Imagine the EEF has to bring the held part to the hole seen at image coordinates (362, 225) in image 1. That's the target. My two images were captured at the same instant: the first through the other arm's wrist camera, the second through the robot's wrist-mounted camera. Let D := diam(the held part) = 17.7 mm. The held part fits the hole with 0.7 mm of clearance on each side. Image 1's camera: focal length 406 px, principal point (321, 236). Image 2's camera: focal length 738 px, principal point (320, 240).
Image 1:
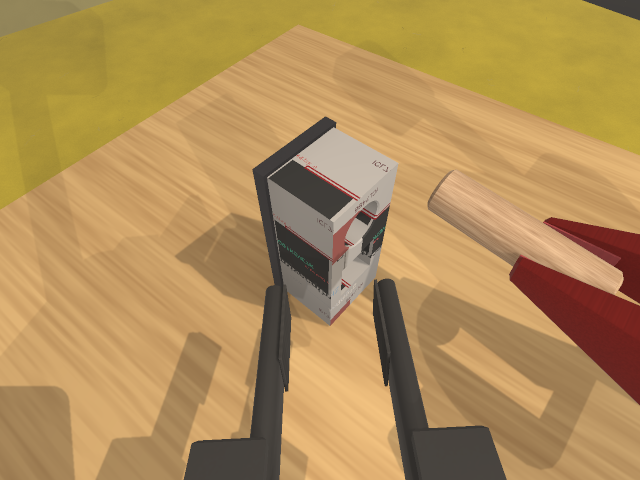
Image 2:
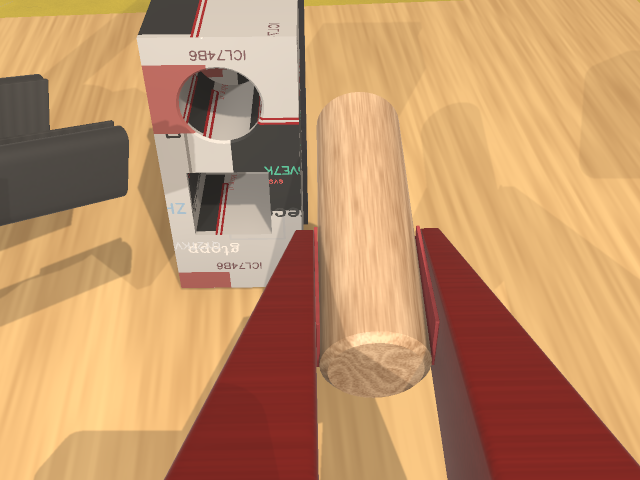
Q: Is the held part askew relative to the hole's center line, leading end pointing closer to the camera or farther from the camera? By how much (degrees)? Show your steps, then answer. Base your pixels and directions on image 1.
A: If it were straight, the held part would be seen about 77° from end-on
It's seen about 80° from end-on
Its back end leans 80 - 77 = 3° farther from the camera, so its leading end points closer to the camera
=> closer, 3°
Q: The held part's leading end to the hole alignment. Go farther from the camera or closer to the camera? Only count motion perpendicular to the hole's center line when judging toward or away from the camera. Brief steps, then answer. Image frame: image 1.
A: Image 1: leading end at (439, 188), hole at (362, 225)
Image 2: leading end at (357, 122), hole at (220, 106)
Let g be the gap along the axis, d the offset away from image 1's camera, and s the offset downward in image 1
s ≈ -25.9 mm
In image 1 it looks 16.5 mm out along the axis: 0.94 g + 0.33 d + 0.03 s = 16.5
In image 2 it looks 29.5 mm across the axis (right is positive): 0.8 d - 0.61 s = 29.5
Solving: g = 12.4 mm, d = 17.1 mm
=> closer
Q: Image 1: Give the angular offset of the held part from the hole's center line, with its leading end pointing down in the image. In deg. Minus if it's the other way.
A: -3
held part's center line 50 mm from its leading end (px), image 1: (565, 269)
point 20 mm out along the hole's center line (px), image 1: (409, 255)
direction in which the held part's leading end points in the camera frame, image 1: [-0.75, -0.58, 0.32]
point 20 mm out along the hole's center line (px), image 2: (212, 156)
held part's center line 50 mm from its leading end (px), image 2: (370, 303)
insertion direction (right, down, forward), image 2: [-0.01, -0.66, 0.75]
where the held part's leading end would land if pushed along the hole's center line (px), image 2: (354, 94)
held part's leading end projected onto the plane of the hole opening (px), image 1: (412, 172)
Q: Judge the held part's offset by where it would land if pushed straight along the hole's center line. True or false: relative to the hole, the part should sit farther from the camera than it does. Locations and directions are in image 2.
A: True
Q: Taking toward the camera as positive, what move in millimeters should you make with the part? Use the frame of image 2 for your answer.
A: -5.0 mm
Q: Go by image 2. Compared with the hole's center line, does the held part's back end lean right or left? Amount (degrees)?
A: 0°
